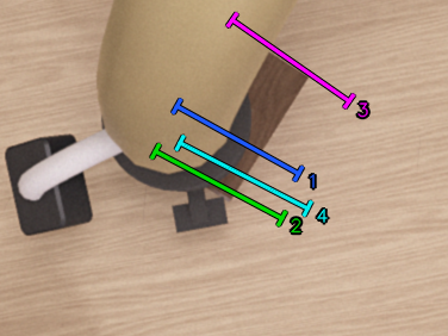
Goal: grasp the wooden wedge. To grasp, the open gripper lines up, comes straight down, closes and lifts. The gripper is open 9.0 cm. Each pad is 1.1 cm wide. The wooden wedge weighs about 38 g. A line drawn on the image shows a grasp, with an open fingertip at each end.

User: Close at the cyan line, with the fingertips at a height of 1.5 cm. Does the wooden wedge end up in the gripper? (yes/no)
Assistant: yes
